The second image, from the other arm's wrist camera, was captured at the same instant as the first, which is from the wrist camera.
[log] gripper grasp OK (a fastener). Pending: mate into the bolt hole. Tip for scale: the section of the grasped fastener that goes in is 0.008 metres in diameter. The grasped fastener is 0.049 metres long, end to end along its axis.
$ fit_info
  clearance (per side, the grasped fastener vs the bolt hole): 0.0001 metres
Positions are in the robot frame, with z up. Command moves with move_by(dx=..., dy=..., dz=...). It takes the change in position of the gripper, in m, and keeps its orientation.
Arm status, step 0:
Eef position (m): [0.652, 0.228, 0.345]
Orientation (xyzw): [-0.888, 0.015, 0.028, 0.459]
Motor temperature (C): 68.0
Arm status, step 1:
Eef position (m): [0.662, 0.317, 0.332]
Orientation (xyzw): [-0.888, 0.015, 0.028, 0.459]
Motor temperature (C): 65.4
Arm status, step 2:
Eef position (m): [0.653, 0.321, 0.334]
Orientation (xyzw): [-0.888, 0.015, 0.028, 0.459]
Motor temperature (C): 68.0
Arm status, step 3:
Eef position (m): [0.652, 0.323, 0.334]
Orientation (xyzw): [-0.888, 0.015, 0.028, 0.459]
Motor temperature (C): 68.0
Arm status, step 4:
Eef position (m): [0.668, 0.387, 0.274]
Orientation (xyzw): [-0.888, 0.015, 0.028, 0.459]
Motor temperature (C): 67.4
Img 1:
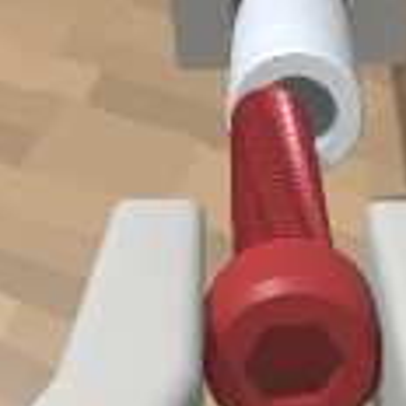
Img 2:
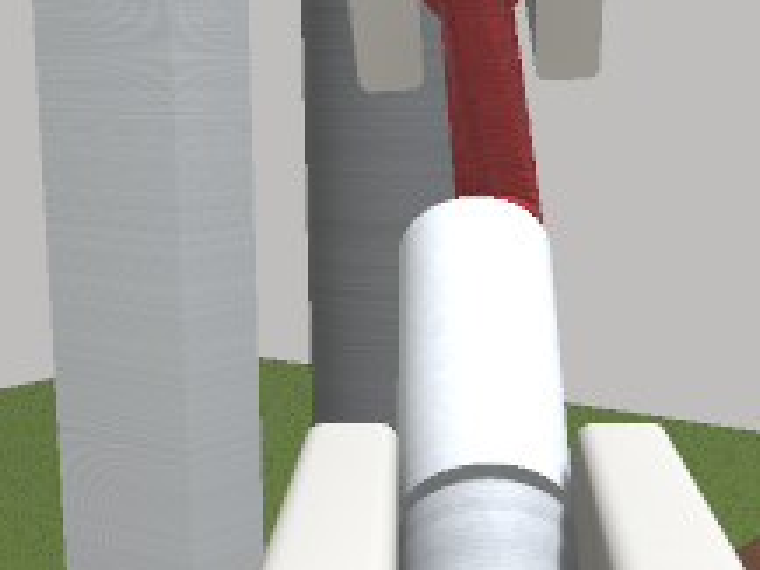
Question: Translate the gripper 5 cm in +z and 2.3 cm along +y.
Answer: move_by(dx=0.000, dy=0.023, dz=0.050)
